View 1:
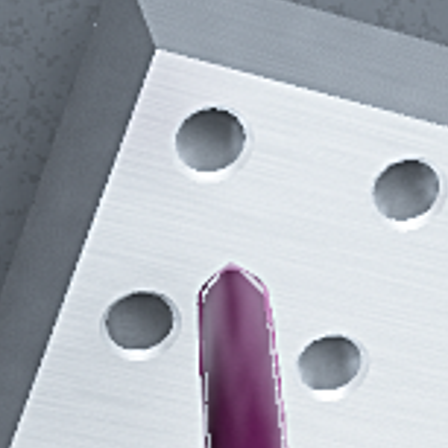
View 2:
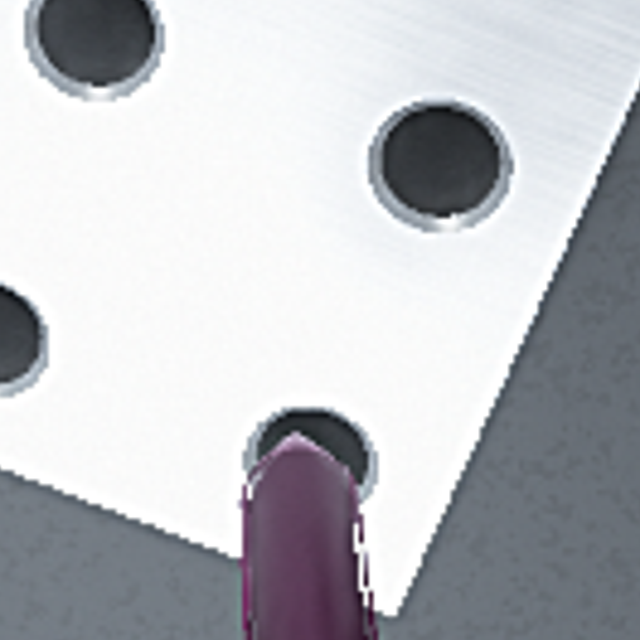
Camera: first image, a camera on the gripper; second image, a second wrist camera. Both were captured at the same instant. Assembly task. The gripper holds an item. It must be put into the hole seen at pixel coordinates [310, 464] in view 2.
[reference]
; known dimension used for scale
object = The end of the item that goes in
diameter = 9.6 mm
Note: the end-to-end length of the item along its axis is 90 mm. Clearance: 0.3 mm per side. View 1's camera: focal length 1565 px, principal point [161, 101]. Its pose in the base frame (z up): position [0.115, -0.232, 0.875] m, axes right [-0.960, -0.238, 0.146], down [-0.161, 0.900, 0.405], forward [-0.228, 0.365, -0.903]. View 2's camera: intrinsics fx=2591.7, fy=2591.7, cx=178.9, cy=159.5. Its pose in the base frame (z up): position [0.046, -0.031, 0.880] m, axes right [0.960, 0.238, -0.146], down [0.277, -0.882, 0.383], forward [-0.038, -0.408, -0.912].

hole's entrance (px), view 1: [211, 143]
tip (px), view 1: [231, 269]
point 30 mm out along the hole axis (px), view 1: [253, 246]
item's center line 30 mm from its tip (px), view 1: [241, 395]
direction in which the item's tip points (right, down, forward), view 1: [0.00, -0.40, 0.92]
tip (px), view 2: [295, 447]
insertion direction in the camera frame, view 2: [0.15, -0.38, 0.91]
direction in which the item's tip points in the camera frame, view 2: [0.00, -0.40, 0.92]
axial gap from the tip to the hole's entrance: 16.7 mm
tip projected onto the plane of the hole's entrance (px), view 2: [315, 355]
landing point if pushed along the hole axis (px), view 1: [209, 212]

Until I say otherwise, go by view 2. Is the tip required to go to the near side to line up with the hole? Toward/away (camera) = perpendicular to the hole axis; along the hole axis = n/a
no

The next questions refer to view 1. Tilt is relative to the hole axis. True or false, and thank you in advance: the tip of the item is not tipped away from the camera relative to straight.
False

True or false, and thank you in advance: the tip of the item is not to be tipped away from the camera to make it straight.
True
